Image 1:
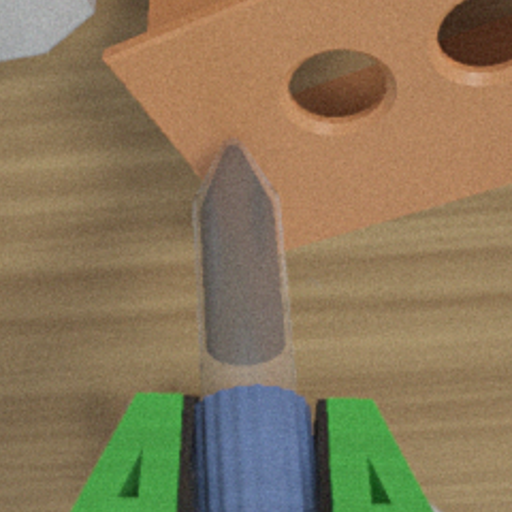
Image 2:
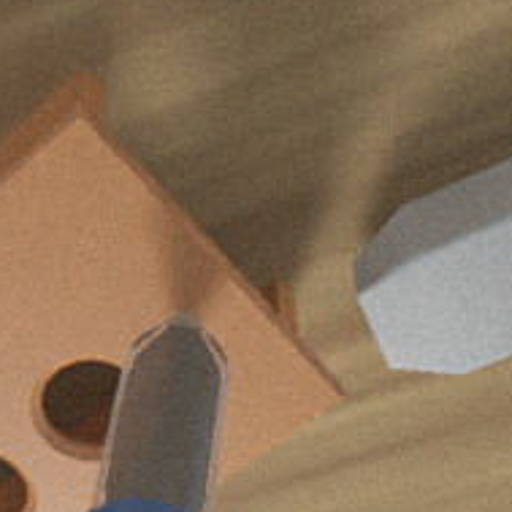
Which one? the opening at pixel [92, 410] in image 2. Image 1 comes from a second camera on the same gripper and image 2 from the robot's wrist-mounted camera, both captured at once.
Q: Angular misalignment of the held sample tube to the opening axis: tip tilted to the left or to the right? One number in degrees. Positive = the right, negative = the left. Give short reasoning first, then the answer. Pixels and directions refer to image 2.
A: Tip at (185, 321)
20 mm back along its center line: (160, 459)
If it were straight, that would be at (179, 457)
The difference has a component of 18.1 px to the left
At about 13.27 px/mm, that's 18.1 / 13.27 = 1.4 mm
Its rear end leans asin(1.4 / 20) = 4° that way, so its tip points to the right
So: 4
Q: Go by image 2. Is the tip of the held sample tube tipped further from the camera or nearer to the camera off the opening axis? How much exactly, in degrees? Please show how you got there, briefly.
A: Tip at (185, 321)
20 mm back along its center line: (160, 459)
If it were straight, that would be at (179, 457)
The difference has a component of 4.9 px further from the camera
At about 10.91 px/mm, that's 4.9 / 10.91 = 0.4 mm
Its rear end leans asin(0.4 / 20) = 1° that way, so its tip points nearer to the camera
So: 1° nearer
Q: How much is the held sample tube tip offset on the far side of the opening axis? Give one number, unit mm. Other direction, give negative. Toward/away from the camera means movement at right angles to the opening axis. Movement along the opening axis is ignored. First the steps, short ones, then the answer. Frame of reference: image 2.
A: Image 2: tip at (185, 321), opening at (92, 410)
Image 1: tip at (232, 145), opening at (337, 94)
Let g be the gap along the axis, d the offset away from image 2's camera, and s the offset to the right in image 2
s ≈ 7.4 mm
In image 2 it looks -8.5 mm out along the axis: 0.56 g + 0.83 d - 0.04 s = -8.5
In image 1 it looks 4.4 mm out along the axis: 0.72 g - 0.63 d - 0.29 s = 4.4
Solving: g = 0.3 mm, d = -10.1 mm
So: -10.1
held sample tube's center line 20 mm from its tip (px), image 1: (243, 307)
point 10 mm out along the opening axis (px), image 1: (340, 174)
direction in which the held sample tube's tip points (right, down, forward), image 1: [-0.05, -0.89, 0.45]
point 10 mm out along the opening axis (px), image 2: (84, 475)
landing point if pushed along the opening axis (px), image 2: (185, 319)
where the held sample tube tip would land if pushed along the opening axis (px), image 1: (232, 143)
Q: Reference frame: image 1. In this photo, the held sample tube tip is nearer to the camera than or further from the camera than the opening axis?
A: further
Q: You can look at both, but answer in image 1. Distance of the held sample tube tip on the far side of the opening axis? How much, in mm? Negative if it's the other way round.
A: 6.7
